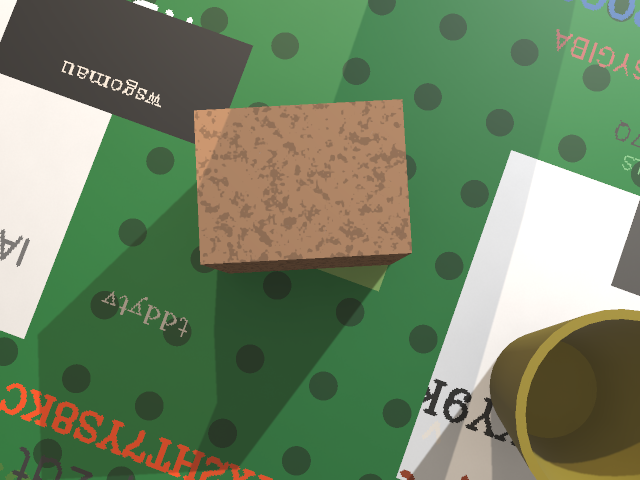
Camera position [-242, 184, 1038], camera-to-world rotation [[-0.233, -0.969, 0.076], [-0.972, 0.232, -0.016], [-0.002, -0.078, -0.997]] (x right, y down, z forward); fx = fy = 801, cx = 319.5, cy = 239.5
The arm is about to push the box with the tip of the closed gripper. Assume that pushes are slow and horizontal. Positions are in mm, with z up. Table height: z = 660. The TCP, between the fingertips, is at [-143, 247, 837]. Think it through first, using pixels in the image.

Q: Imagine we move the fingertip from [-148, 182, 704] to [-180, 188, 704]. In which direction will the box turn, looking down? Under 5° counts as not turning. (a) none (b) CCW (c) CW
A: Center of mass: [304, 197]
Path: [274, 85] to [278, 161]
Looking along the push, its line passes 10 mm right of the center of mass.
Pushing on the right turns it counterclockwise.
Answer: b
